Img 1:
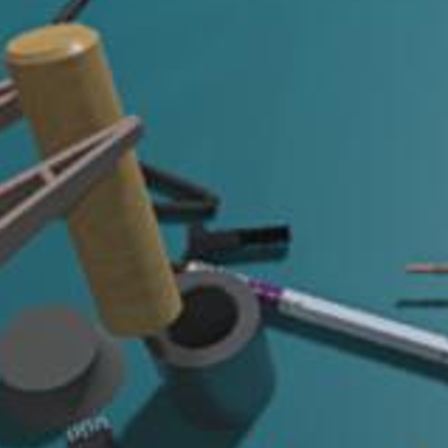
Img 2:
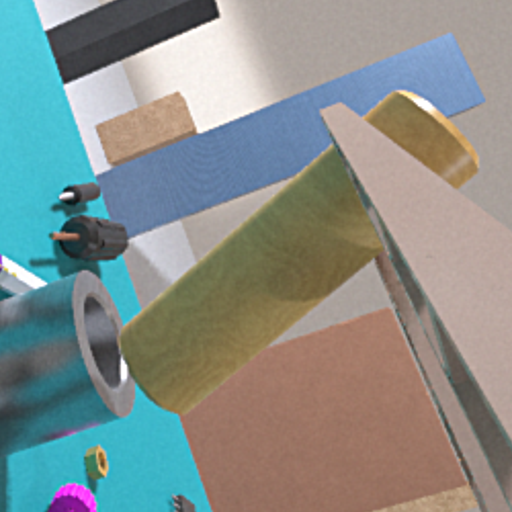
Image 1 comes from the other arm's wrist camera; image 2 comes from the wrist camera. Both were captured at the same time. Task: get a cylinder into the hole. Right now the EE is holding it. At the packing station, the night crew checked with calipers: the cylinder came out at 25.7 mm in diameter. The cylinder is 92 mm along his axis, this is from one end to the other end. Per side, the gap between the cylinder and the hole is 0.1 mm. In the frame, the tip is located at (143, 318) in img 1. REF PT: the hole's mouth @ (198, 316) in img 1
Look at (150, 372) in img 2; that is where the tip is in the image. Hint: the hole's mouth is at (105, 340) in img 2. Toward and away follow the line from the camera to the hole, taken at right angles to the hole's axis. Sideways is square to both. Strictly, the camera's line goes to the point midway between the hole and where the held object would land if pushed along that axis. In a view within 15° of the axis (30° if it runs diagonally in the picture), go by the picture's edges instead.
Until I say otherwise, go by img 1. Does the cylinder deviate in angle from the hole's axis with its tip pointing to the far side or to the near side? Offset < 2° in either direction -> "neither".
Near side
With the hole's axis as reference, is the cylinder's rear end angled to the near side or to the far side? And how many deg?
Far side, 20°
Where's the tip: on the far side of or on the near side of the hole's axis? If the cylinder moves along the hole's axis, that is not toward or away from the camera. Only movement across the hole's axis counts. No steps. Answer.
Near side
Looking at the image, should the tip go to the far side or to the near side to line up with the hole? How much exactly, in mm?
Far side, 4 mm
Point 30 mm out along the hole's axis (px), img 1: (179, 260)
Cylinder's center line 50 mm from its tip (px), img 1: (96, 179)
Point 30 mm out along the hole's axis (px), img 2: (204, 305)
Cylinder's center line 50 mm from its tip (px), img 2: (300, 244)
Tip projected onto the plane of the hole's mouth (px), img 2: (102, 388)
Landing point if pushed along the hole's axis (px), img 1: (153, 341)
